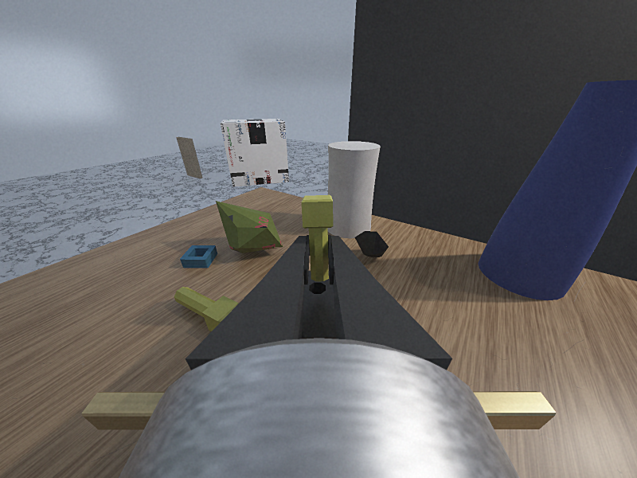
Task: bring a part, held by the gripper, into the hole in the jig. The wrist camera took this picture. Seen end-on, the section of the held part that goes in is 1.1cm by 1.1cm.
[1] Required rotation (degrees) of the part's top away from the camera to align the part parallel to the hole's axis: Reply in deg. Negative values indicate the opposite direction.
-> -12

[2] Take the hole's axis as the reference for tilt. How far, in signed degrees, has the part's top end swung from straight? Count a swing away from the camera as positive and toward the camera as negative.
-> +12°

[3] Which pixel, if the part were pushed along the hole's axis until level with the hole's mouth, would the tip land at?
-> (319, 292)

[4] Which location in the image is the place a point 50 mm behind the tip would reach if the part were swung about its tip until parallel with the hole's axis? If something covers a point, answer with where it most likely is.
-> (320, 202)

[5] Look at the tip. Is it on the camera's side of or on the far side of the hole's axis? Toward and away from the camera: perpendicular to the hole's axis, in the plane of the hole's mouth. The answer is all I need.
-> camera's side

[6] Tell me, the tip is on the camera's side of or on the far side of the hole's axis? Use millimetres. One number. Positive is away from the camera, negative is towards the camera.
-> -4.1

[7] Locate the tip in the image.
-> (319, 277)

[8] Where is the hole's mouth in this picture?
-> (317, 287)

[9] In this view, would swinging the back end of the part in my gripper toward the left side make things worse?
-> Yes
